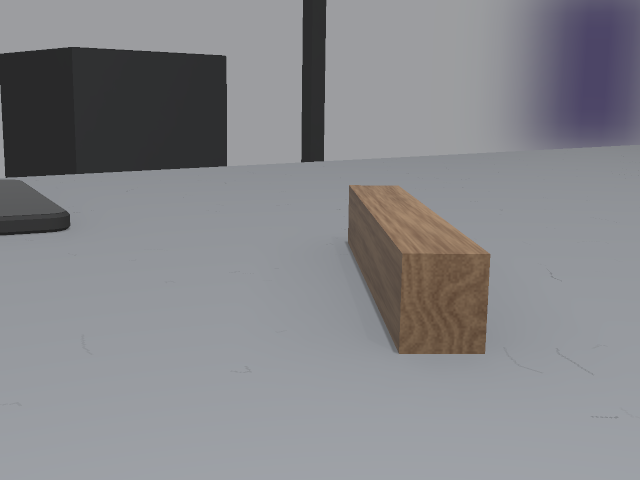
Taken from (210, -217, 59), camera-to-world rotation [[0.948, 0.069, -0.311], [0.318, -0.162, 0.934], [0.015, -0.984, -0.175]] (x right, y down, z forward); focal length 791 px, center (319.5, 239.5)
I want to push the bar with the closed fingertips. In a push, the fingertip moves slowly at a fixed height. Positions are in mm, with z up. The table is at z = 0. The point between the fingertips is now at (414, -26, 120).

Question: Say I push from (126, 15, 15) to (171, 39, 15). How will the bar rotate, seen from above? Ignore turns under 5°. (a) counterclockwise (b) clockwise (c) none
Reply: a
